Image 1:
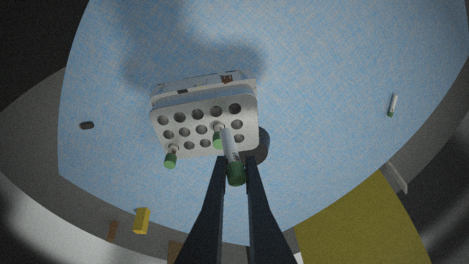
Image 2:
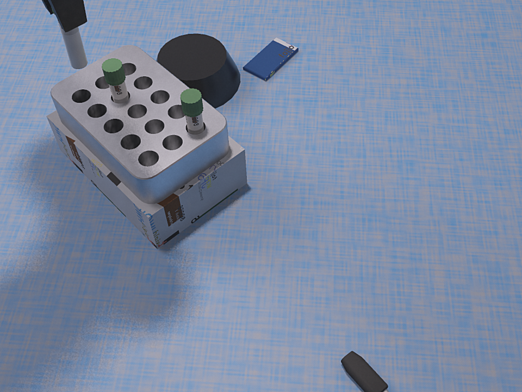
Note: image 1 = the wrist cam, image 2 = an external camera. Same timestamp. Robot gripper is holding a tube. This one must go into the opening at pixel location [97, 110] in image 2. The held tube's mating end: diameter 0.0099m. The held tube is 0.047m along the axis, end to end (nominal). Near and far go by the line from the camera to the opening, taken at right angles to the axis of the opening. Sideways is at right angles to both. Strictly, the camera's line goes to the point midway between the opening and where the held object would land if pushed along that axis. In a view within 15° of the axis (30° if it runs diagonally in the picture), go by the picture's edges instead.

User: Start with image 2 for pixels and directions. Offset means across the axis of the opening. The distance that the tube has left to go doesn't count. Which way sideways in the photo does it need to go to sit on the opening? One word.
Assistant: right
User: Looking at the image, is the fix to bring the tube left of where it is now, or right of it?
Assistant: The fix is to bring it right.
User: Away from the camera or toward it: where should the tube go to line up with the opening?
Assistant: Toward it
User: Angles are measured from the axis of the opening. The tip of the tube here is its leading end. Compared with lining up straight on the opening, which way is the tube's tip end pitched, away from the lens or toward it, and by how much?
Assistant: Toward the lens, 7°
